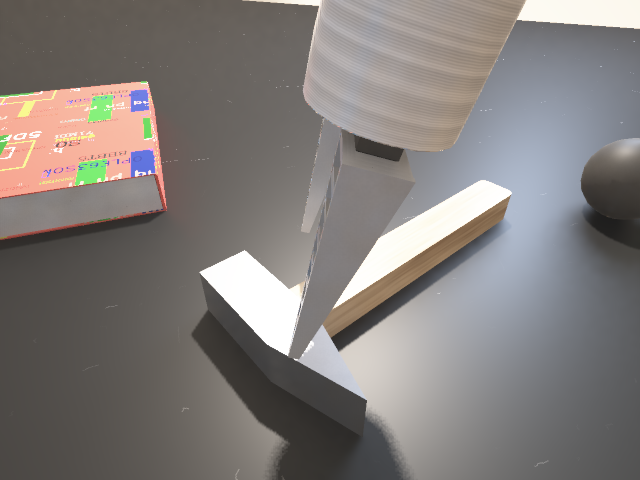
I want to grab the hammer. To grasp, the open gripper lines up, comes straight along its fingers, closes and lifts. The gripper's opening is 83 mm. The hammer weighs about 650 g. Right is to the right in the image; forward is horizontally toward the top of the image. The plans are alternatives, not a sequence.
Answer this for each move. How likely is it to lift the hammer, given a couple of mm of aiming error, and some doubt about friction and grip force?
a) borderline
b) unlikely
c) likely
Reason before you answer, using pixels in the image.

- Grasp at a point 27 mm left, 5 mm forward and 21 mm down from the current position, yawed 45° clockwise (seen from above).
Open fingertips: [179, 349] and [308, 269]
Their height above the table: 19 mm
Way in: clear.
The fingers overlap it by 11 mm from their tips.
Width at the pads: 29 mm
Once gripped, the pads press on it head-on.
Weight: about 650 g
Center of mass: [288, 316]
The pads can hold that.
Answer: c

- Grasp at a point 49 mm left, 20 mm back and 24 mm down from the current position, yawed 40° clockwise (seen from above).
Open fingertips: [118, 406] and [262, 300]
Their height above the table: 17 mm
Way in: a finger hits the hammer at [267, 289].
Answer: b

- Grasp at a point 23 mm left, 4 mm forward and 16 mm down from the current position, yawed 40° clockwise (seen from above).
Open fingertips: [190, 348] and [311, 261]
Their height above the table: 24 mm
Way in: clear.
The fingers overlap it by 6 mm from their tips.
Width at the pads: 29 mm
Once gripped, the pads press on it about 10° from head-on.
Weight: about 650 g
Center of mass: [288, 316]
The pads can hold that.
Answer: c
